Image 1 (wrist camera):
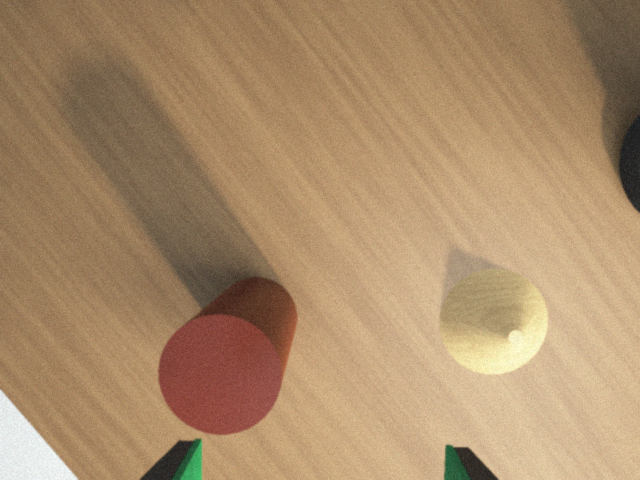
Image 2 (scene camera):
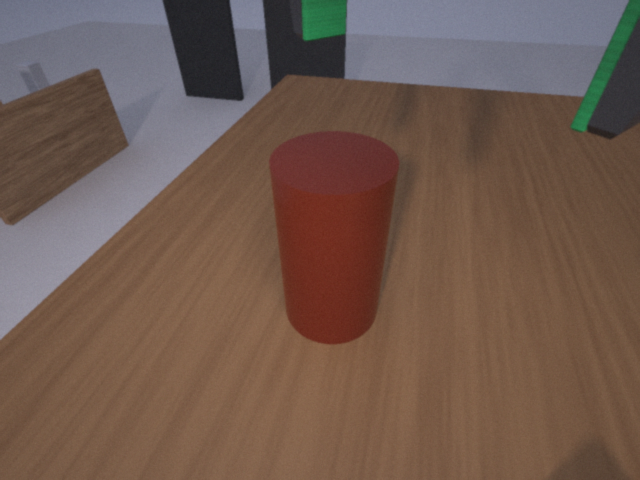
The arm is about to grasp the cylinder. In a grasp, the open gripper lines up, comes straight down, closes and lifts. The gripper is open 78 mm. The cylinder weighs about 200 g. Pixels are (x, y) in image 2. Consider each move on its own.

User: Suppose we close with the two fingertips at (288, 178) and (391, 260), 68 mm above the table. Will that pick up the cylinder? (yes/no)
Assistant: yes

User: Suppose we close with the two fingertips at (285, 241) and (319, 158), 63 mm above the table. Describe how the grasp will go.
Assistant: A finger hits the cylinder on the way in.

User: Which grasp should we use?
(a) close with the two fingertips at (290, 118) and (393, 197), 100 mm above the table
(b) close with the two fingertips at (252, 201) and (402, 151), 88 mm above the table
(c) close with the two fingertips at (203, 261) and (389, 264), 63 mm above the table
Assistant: (b)
